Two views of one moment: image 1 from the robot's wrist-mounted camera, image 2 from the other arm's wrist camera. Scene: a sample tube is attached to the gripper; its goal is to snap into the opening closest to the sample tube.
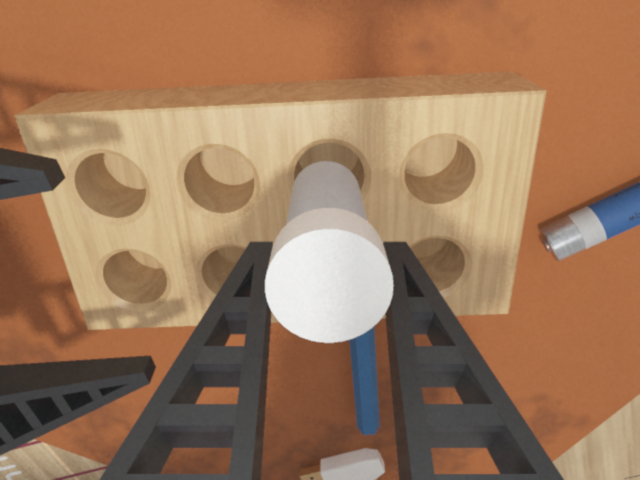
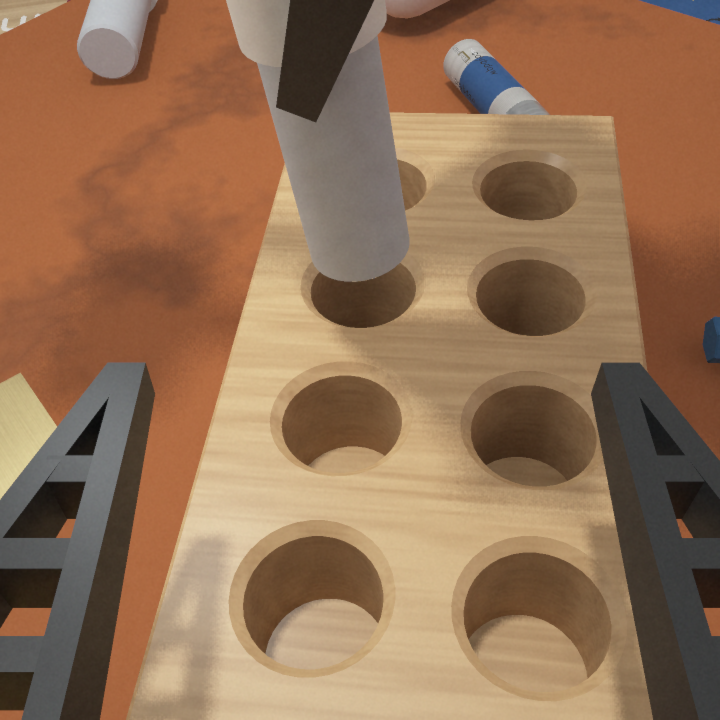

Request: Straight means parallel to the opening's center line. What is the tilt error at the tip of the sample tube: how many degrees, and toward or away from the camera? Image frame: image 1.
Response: 6° away from the camera
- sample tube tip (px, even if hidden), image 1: (325, 193)
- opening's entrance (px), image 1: (329, 179)
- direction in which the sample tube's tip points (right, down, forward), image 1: [0.00, -0.39, 0.92]
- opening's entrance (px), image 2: (362, 282)
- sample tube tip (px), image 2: (360, 250)
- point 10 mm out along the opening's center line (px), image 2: (359, 246)
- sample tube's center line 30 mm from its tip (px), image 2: (332, 120)
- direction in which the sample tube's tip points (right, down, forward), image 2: [0.16, 0.65, 0.74]
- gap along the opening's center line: 0.0101 m
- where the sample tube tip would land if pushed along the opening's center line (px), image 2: (363, 286)
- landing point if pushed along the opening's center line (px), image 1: (325, 180)
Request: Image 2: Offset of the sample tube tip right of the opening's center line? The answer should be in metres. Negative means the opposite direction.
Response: 0.0001
